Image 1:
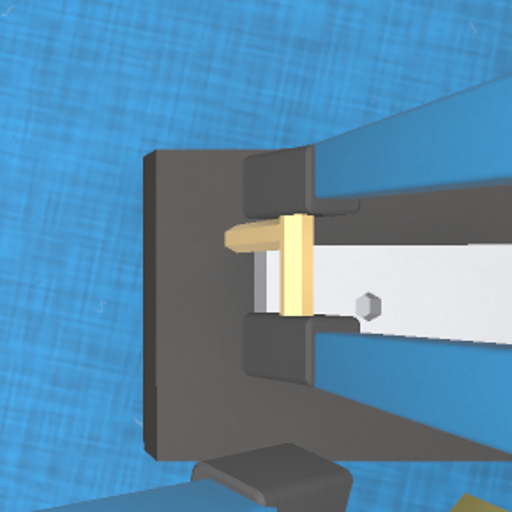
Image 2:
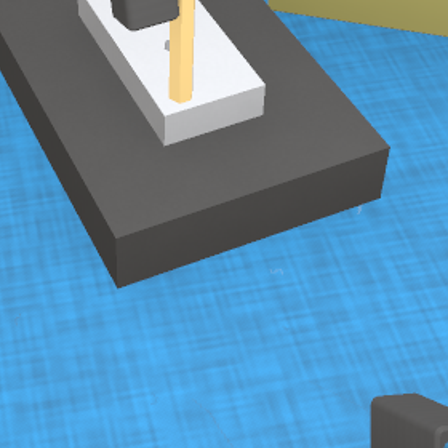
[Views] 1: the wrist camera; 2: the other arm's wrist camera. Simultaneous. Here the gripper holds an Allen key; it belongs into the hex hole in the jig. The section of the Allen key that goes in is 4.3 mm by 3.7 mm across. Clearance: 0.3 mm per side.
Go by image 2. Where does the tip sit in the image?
(180, 96)
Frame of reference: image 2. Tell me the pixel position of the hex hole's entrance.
(176, 45)
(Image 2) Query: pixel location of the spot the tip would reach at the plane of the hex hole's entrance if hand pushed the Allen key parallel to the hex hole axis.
(179, 145)
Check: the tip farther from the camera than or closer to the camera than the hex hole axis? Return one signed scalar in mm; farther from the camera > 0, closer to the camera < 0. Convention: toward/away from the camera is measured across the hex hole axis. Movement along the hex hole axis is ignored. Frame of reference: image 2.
-26.6
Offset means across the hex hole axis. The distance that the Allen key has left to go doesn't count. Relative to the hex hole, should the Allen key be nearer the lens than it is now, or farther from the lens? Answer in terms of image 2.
Farther
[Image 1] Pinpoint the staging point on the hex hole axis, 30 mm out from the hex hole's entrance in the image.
(448, 313)
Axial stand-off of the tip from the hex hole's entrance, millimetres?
11.4 mm
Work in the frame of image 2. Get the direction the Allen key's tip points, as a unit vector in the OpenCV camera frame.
[0.05, 0.74, 0.67]
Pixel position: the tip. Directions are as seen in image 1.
(236, 239)
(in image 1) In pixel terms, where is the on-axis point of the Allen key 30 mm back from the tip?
(296, 232)
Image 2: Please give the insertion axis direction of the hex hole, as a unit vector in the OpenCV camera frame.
[0.05, 0.74, 0.67]
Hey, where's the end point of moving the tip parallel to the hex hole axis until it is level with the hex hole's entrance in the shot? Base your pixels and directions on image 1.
(219, 241)
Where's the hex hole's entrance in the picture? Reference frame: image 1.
(368, 306)
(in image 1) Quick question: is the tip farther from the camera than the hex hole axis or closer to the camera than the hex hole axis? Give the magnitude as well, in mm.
Closer, 24.5 mm
